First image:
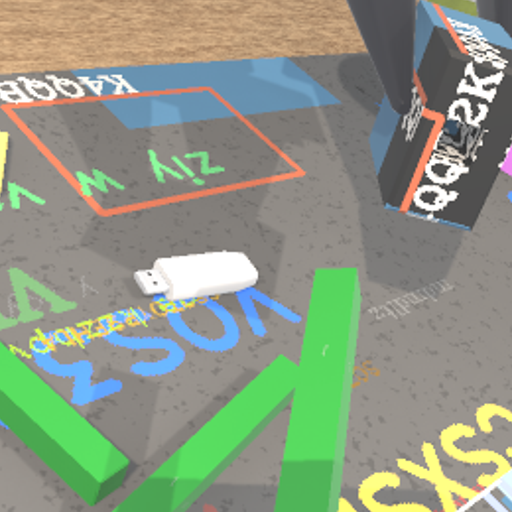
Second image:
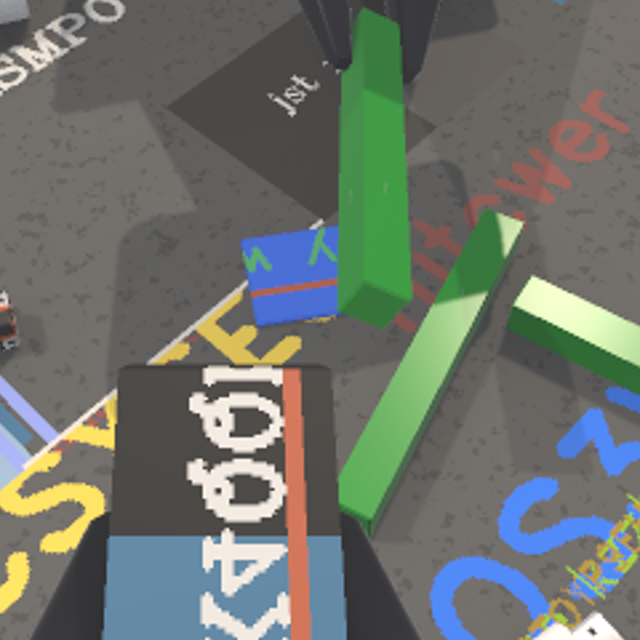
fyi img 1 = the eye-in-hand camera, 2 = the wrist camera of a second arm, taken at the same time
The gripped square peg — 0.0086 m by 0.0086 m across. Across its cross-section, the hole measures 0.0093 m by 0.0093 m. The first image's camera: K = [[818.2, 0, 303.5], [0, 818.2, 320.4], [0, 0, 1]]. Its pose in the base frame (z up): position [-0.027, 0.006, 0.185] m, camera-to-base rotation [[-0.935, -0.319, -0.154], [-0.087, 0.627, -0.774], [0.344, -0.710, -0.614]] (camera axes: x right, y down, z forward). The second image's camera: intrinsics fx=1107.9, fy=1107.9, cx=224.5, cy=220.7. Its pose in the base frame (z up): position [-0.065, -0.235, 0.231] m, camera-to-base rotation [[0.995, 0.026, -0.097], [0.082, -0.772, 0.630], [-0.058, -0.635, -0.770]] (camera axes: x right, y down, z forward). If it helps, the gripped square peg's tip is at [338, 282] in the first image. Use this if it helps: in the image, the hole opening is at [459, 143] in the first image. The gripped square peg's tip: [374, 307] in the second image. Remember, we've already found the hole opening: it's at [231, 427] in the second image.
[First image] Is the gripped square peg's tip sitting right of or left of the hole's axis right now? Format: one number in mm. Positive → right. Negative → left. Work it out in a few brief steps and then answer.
Tip at [338, 282], hole at [459, 143]
Gap along the axis ≈ 30.9 mm
Pushed straight in, it lands at [331, 215]
Its miss has a component of 141.8 px left
Scale that way ≈ 4.28 px/mm
Offset = 141.8 / 4.28 = 33.1 mm
Answer: -33.1
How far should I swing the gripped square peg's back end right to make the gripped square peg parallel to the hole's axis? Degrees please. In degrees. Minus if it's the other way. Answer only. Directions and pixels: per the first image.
11
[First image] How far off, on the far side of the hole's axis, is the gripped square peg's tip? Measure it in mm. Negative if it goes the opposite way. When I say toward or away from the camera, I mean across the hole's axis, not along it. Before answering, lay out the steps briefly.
The first image: tip at [338, 282], hole at [459, 143]
The second image: tip at [374, 307], hole at [231, 427]
Let g be the gap along the axis, d the offset away from the first image's camera, and s the offset to the right in the first image
s ≈ -33.1 mm
In the first image it looks 14.9 mm out along the axis: 0.43 g + 0.89 d + 0.18 s = 14.9
In the second image it looks 18.6 mm out along the axis: 0.92 g - 0.32 d + 0.22 s = 18.6
Solving: g = 31.1 mm, d = 8.4 mm
Answer: 8.4
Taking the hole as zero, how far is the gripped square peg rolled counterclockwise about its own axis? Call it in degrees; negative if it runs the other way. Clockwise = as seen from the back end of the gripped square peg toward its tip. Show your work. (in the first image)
Across its tip, its midline runs from [320, 283] to [357, 281]
Matched to the hole, that would run from [321, 277] to [356, 287]
So it's rolled about 25° counterclockwise
Answer: 25
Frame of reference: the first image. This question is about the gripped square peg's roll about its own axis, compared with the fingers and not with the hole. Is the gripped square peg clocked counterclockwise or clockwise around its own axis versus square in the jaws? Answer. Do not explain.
counterclockwise
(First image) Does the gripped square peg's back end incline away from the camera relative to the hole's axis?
yes
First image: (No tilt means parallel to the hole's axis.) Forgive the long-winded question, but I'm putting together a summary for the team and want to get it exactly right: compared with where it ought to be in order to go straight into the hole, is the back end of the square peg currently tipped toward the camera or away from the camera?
Away
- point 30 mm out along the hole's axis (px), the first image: [486, 202]
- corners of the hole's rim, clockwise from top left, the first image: [448, 119], [486, 130], [470, 166], [433, 156]
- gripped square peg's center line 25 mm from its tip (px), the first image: [326, 370]
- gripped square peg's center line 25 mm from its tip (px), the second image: [372, 198]
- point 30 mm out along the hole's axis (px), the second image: [230, 223]
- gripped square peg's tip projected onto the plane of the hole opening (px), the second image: [390, 498]
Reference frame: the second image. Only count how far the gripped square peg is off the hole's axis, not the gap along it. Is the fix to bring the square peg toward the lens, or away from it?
Toward the lens, 27.5 mm.
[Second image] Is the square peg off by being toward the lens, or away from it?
Away from the lens, 27.5 mm.
